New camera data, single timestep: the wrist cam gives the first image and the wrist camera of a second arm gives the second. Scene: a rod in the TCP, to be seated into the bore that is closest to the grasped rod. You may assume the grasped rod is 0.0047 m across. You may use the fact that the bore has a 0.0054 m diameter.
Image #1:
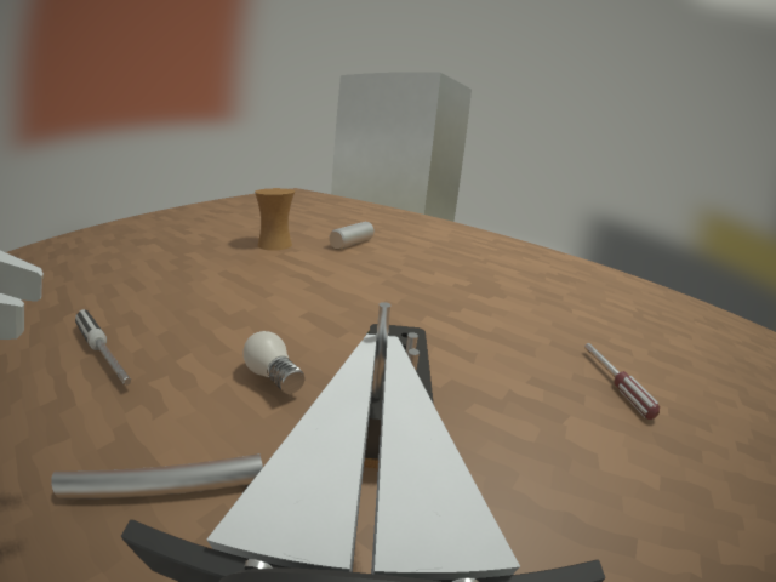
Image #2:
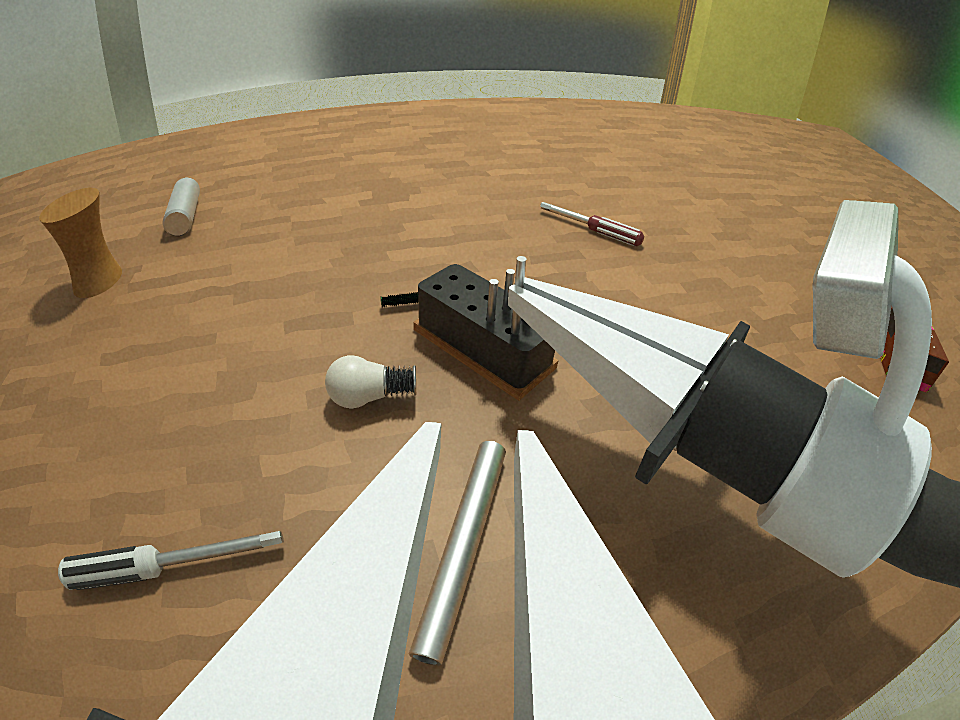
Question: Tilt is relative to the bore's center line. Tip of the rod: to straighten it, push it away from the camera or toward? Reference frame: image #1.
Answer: Away
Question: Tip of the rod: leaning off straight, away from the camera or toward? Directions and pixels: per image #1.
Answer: Toward
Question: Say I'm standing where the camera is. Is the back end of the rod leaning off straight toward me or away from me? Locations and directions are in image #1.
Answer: Away
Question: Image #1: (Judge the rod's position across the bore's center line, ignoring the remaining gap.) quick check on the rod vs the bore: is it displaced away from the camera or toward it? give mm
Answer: toward the camera, 3.5 mm
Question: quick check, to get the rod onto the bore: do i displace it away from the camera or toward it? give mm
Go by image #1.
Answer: away from the camera, 3.5 mm
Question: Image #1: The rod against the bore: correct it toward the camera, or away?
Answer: away
